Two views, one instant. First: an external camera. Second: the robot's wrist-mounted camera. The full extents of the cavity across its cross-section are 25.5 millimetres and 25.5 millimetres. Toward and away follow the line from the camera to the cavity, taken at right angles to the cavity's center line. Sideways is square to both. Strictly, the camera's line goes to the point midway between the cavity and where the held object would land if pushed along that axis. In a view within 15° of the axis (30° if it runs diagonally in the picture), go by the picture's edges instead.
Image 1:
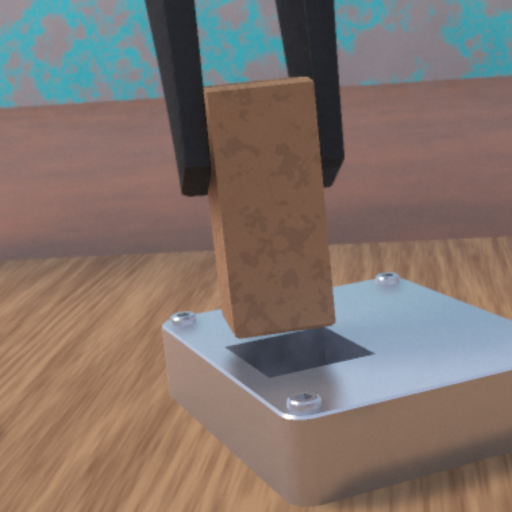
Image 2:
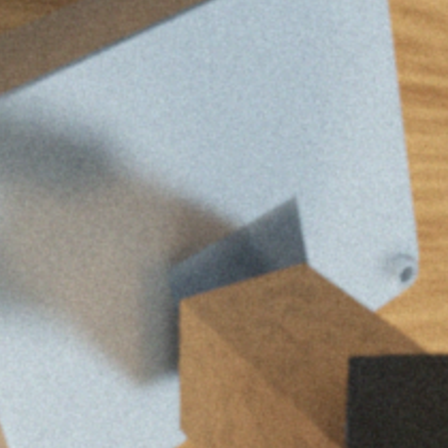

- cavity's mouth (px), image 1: (298, 350)
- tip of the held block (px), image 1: (277, 322)
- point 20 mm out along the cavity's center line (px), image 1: (291, 263)
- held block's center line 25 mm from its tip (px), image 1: (265, 213)
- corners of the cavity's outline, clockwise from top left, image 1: (224, 346), (323, 326), (375, 354), (269, 378)
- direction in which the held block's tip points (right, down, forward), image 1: [0.10, 0.97, 0.24]
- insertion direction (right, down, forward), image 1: [0.07, 0.95, 0.29]
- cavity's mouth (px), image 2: (247, 296)
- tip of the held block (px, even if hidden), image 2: (239, 341)
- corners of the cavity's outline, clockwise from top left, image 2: (165, 271), (296, 194), (318, 318), (199, 398)
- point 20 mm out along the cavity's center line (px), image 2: (333, 358)
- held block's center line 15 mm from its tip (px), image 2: (298, 395)
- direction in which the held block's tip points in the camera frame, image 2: [-0.48, -0.29, 0.83]
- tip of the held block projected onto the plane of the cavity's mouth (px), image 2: (218, 325)
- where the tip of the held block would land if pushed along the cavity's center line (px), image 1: (279, 344)

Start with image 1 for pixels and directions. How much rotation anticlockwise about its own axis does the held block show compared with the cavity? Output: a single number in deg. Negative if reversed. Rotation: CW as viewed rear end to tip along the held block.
-14.2

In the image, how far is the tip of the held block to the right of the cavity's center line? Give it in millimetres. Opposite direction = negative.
-4.2

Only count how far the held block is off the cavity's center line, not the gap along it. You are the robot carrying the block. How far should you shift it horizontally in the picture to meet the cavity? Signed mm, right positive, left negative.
+4.2 mm

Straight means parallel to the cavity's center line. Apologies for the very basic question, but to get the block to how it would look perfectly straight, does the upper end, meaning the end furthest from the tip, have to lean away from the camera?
No

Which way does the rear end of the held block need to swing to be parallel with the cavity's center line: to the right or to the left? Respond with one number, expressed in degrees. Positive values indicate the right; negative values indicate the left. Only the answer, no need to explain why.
+1.5

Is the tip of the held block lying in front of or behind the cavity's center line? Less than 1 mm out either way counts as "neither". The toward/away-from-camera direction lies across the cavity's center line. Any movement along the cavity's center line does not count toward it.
behind

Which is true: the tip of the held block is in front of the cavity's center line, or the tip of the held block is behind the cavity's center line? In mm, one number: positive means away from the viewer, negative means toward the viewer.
+5.0

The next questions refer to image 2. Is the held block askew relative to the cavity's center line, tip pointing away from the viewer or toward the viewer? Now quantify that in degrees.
1.8° away

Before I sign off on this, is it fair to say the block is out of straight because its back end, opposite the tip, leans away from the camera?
No
